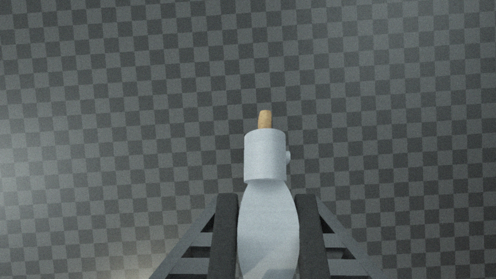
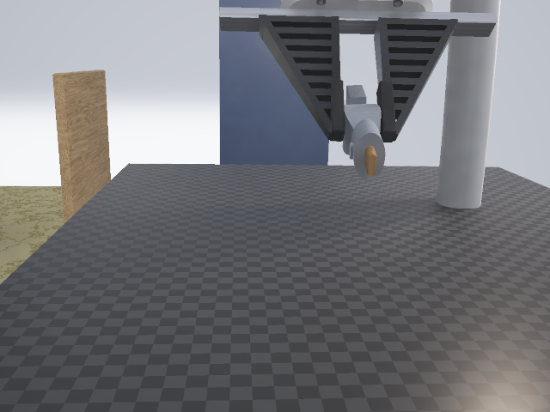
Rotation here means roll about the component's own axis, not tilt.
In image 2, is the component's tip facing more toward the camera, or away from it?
toward
